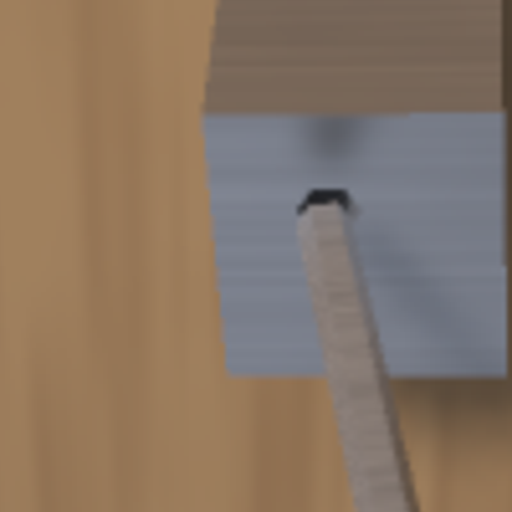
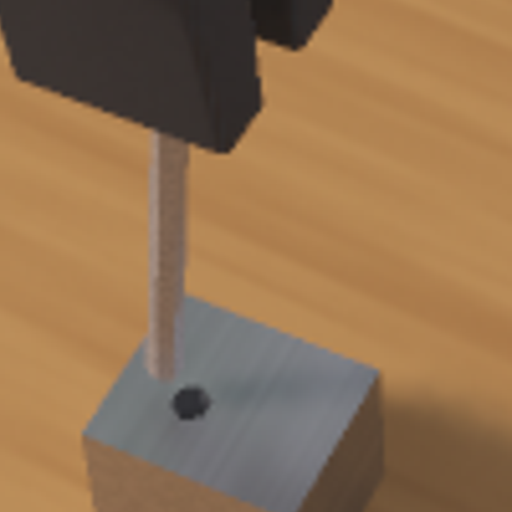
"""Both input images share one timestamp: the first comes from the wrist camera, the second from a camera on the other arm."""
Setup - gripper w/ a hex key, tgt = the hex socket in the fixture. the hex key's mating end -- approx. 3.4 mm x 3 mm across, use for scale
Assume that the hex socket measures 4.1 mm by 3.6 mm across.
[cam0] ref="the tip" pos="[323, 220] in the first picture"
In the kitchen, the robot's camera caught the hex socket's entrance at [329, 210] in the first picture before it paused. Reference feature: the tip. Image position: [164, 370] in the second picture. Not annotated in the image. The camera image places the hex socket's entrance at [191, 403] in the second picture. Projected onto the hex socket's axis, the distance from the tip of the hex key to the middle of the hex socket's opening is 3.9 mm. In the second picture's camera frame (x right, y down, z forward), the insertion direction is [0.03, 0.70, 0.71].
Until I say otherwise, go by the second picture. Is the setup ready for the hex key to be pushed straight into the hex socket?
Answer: Not yet. Tilt the hex key's back end 6° to the left and 8° nearer to the camera, pivoting on its tip. Move the hex key 2.1 mm to the right and 1.4 mm nearer to the camera. Then slide it straight in.
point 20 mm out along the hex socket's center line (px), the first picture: [315, 431]
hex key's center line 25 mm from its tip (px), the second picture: [168, 173]
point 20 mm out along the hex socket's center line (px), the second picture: [175, 275]
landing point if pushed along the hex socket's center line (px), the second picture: [168, 394]
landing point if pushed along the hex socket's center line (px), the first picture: [326, 180]
